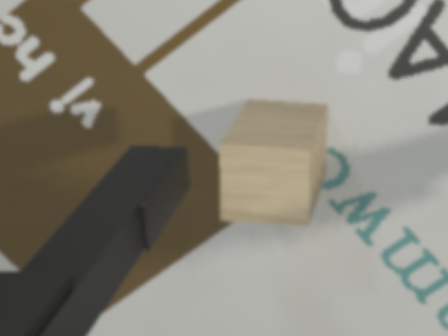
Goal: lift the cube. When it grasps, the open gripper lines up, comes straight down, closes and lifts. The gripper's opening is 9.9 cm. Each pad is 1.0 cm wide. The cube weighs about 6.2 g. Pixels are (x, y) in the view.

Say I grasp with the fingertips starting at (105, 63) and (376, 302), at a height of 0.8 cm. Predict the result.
It slips out as the fingers close.
